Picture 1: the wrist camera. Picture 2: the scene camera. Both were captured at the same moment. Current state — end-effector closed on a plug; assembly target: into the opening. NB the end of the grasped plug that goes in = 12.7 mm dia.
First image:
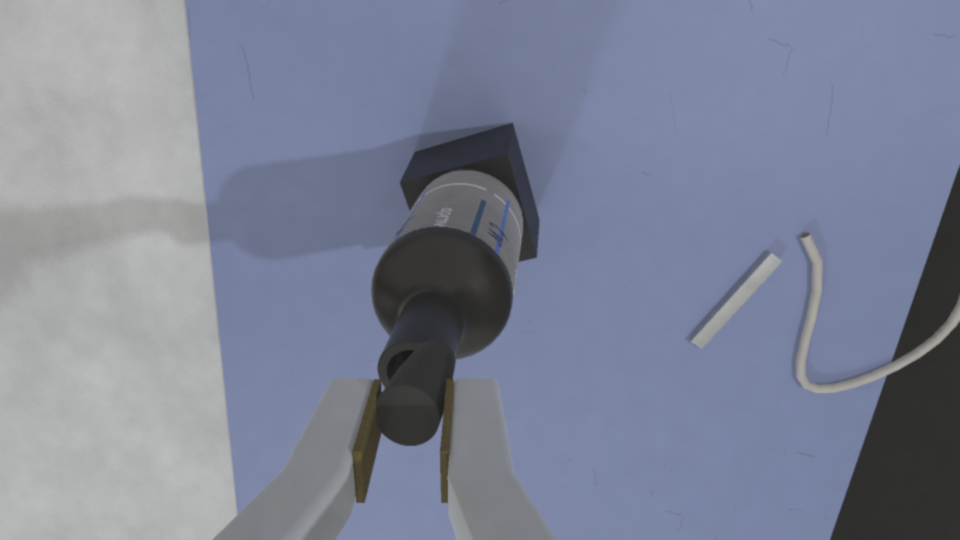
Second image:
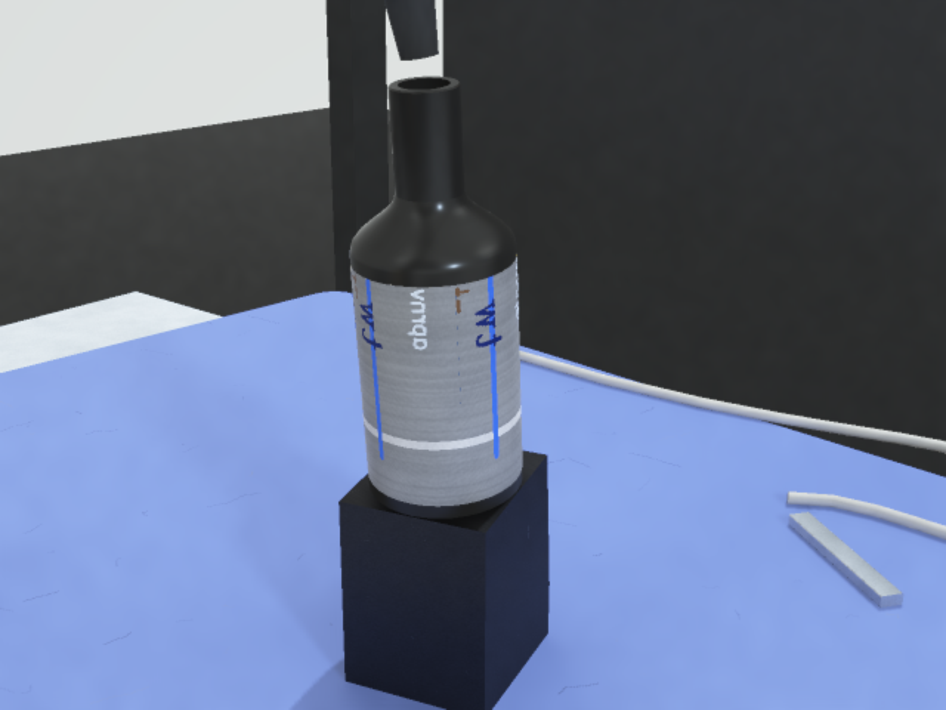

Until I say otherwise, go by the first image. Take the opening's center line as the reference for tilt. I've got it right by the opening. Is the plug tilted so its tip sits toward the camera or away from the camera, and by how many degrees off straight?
Tip away from the camera, 6°

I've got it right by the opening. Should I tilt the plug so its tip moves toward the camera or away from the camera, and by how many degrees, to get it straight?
Tip toward the camera, 6°

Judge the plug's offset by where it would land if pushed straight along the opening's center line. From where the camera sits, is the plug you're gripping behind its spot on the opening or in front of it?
In front

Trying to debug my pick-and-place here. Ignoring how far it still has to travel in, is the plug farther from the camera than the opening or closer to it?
Closer

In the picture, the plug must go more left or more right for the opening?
More left

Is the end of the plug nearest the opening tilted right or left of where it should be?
right

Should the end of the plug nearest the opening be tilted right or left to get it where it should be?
left
